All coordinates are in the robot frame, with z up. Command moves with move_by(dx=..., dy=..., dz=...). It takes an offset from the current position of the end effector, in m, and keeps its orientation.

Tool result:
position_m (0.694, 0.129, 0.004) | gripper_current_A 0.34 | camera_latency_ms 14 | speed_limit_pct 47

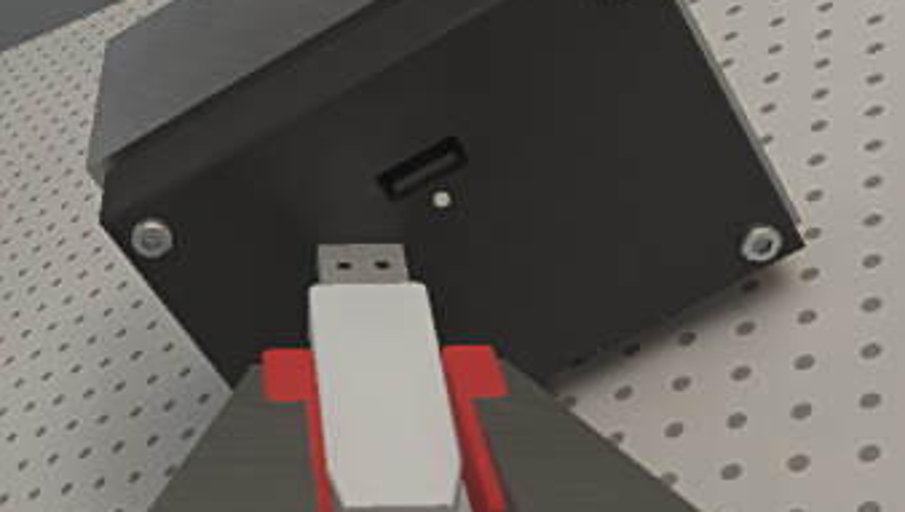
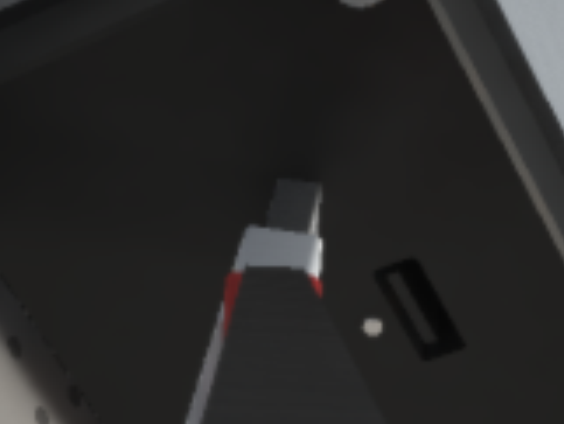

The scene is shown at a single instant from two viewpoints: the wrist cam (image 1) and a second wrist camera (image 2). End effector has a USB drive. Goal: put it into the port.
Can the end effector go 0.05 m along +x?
move_by(dx=0.050, dy=0.000, dz=0.000)
